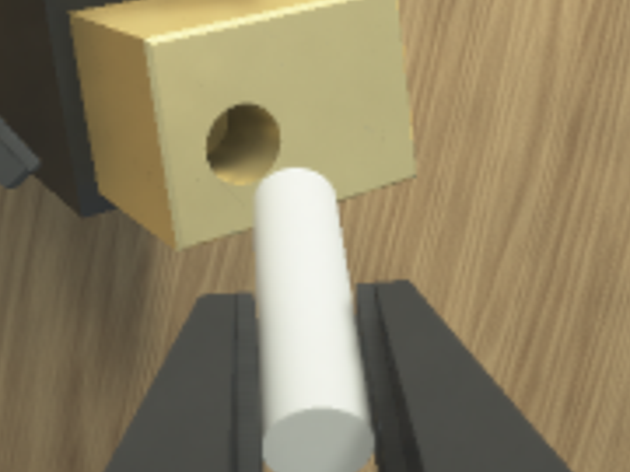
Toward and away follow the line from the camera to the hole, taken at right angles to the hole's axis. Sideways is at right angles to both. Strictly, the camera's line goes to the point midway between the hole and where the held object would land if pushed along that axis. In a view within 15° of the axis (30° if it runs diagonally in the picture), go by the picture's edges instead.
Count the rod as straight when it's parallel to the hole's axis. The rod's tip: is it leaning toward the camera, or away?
away
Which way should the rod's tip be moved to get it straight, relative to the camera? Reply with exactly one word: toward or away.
toward
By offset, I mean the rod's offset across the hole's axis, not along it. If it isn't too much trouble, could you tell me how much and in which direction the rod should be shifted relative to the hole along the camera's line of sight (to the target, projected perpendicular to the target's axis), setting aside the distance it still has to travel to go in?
3.5 mm toward the camera
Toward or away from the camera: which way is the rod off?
Away from the camera
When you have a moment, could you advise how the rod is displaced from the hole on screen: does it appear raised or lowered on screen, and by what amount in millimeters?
Lowered, 4.4 mm
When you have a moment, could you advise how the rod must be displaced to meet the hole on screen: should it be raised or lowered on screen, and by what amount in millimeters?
Raised, 4.4 mm
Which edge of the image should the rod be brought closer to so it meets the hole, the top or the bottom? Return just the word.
top
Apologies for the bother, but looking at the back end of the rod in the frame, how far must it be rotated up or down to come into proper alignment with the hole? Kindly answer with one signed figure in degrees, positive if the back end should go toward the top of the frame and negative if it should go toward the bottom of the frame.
+26.5°
